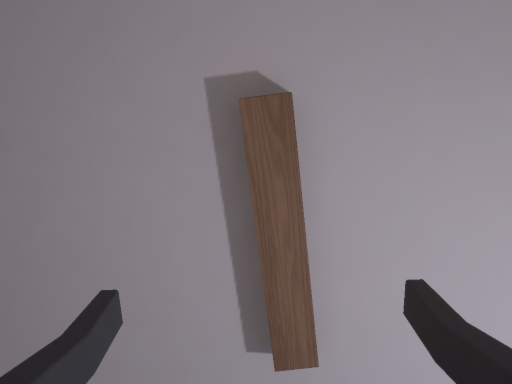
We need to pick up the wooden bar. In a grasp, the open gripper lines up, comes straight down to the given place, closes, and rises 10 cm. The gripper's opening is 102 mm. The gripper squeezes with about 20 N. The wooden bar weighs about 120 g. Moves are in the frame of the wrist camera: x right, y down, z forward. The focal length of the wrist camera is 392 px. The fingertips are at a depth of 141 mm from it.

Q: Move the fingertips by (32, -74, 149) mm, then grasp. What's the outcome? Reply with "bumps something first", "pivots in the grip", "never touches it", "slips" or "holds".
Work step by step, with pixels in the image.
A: Open fingertips: (233, 148) and (371, 143)
Their height above the table: 13 mm
Way in: clear.
The fingers overlap it by 10 mm from their tips.
Width at the pads: 37 mm
Once gripped, the pads press on it head-on.
Weight: about 120 g
Center of mass: (281, 240), 76 mm horizontally from the middle of where it's gripped
The pads can hold that.
Answer: holds
